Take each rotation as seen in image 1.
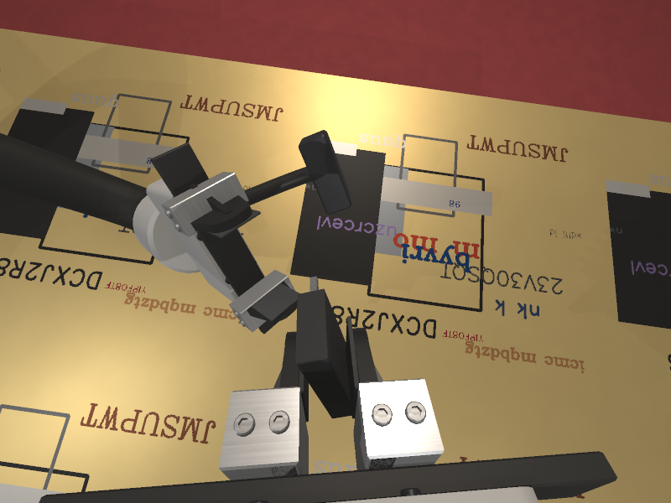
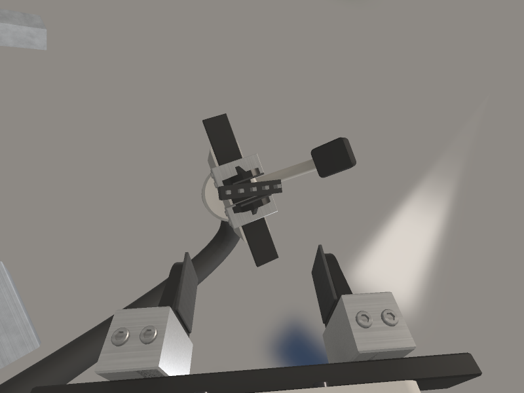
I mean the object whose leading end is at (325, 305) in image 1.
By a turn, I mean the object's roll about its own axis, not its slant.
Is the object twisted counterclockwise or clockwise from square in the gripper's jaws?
Counterclockwise
